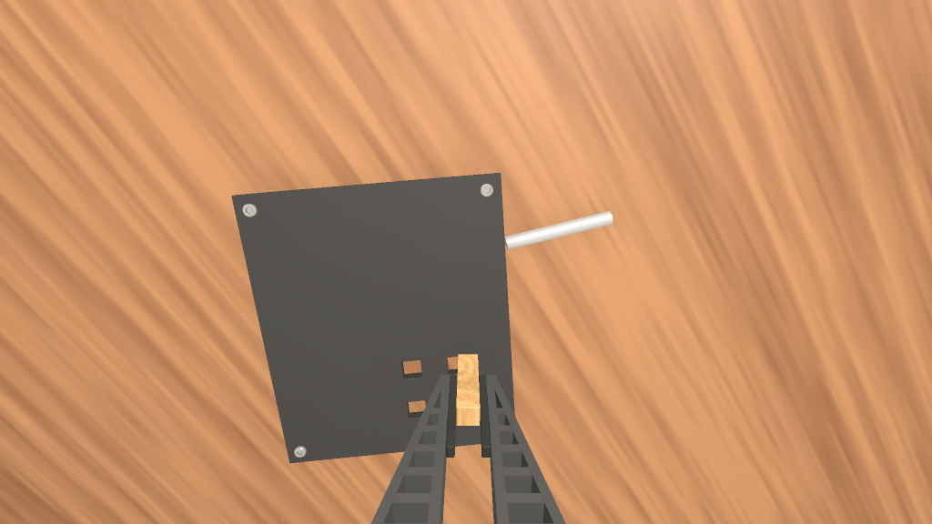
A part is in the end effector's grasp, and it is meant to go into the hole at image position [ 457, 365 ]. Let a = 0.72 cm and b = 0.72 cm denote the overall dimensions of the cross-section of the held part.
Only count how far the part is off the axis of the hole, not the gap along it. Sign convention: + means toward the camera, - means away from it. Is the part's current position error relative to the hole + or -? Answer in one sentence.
The error is +.
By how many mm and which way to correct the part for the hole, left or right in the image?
4.3 mm left
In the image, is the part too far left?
No
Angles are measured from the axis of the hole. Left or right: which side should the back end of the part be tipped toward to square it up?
Right
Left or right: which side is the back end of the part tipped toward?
Left
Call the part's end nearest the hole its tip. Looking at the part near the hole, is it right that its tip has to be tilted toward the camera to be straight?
No
